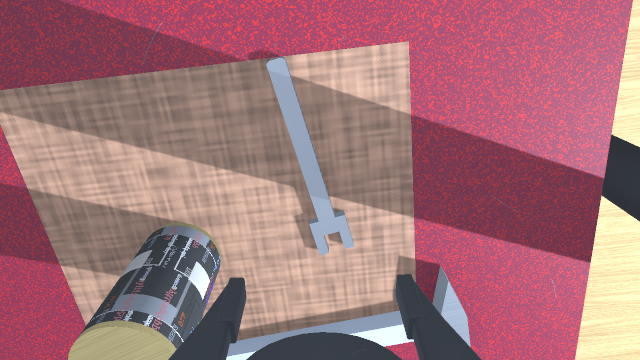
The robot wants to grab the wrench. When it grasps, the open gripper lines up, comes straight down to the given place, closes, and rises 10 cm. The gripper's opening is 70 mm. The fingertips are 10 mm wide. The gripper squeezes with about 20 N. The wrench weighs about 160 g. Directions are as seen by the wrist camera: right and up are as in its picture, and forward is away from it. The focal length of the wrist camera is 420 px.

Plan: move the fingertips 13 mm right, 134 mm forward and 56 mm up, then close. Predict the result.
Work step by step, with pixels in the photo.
Open fingertips: [292, 172] and [381, 170]
Their height above the table: 5 mm
Way in: clear.
The fingers overlap it by 3 mm from their tips.
Width at the pads: 15 mm
Once gripped, the pads press on it head-on.
Weight: about 160 g
Center of mass: [311, 171], 1 mm horizontally from the middle of where it's gripped
The pads can hold that.
Answer: It's held firmly, and lifts cleanly.

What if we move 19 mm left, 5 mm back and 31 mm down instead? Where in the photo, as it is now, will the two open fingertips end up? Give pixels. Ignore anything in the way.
[201, 359] and [355, 356]

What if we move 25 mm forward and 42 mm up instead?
[254, 195] and [387, 192]

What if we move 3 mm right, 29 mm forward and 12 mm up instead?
[261, 251] and [391, 248]
